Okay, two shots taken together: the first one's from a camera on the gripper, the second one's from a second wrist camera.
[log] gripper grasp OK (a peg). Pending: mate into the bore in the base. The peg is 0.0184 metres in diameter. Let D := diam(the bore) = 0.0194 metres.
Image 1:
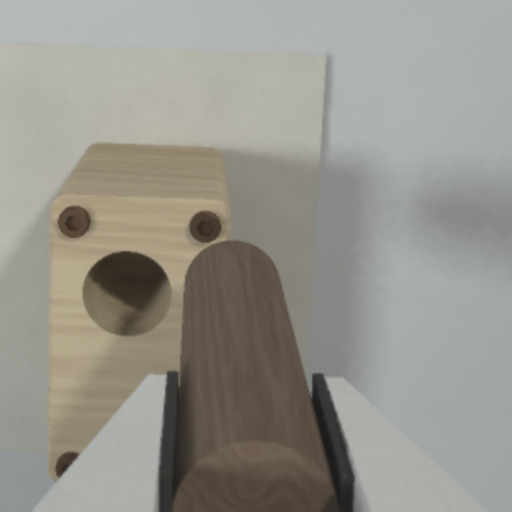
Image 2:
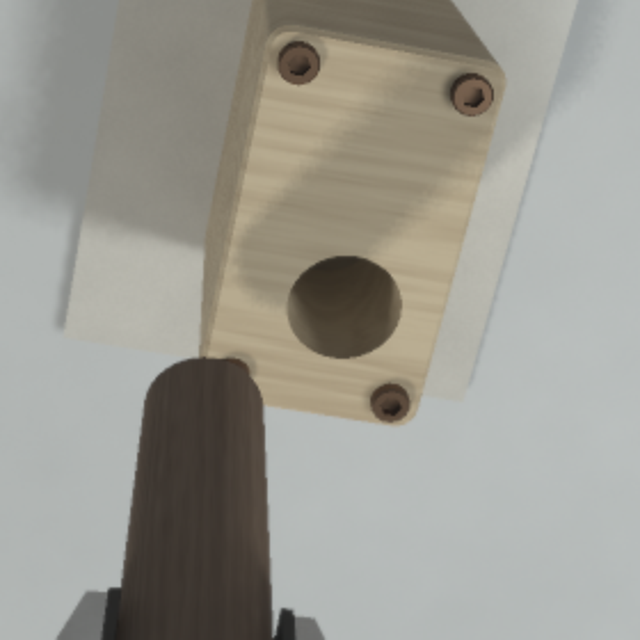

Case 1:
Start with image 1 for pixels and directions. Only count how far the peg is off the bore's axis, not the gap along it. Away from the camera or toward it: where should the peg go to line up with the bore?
Away from it
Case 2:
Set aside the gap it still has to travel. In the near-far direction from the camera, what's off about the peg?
It's too near the camera.
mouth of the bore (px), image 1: (127, 294)
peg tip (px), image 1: (232, 286)
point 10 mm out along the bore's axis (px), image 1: (122, 312)
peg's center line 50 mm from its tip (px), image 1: (245, 422)
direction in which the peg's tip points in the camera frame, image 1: [0.02, -0.16, 0.99]
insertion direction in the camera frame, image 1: [0.02, -0.16, 0.99]
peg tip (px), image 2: (203, 409)
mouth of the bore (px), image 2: (344, 307)
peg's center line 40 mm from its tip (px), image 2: (195, 598)
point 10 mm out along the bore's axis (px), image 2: (349, 338)
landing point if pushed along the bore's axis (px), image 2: (206, 341)
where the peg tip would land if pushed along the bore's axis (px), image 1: (228, 251)
